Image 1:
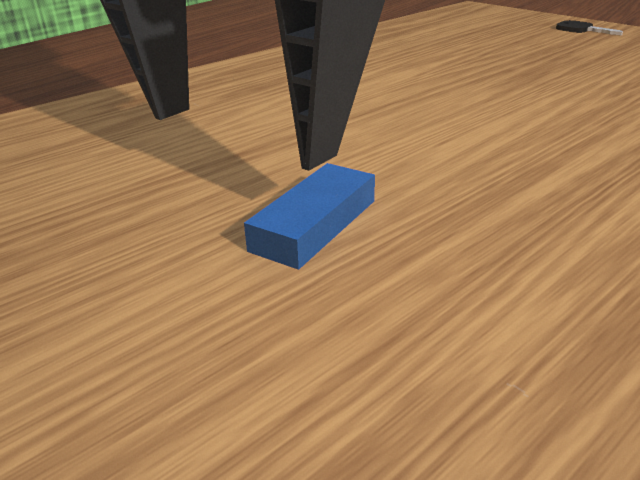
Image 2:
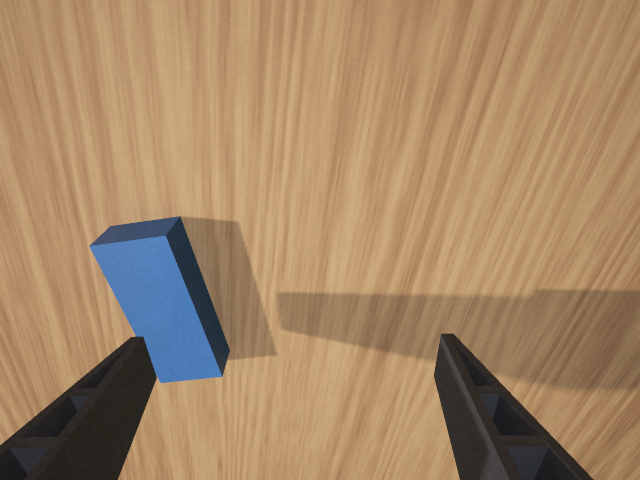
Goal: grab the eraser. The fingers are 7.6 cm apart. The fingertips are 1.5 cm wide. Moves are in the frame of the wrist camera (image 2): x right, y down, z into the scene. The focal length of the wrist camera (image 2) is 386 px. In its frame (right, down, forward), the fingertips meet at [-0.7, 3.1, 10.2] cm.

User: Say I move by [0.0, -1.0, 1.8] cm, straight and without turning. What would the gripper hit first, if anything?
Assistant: The eraser

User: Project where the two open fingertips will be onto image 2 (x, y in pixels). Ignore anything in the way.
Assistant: [177, 306] and [419, 304]

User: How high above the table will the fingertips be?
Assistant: 0.3 cm
